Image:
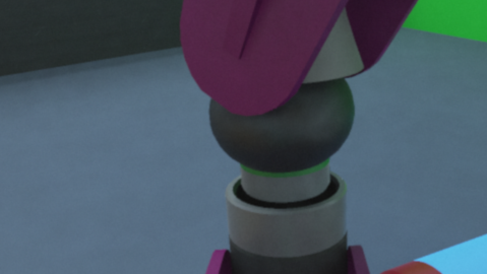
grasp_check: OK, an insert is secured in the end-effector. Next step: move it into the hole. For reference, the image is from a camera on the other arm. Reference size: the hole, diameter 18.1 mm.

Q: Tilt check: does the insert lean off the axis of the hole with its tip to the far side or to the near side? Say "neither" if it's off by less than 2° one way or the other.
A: neither
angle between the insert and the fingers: 28°
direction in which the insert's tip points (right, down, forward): [0.04, 0.96, 0.29]
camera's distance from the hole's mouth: 8.9 cm
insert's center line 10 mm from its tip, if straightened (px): [283, 131]
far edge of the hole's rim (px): [285, 167]
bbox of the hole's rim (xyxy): [235, 167, 336, 207]
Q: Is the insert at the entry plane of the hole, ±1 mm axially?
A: yes
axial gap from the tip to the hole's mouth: 0.2 mm
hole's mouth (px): [286, 185]
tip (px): [286, 184]
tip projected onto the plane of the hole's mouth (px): [286, 185]
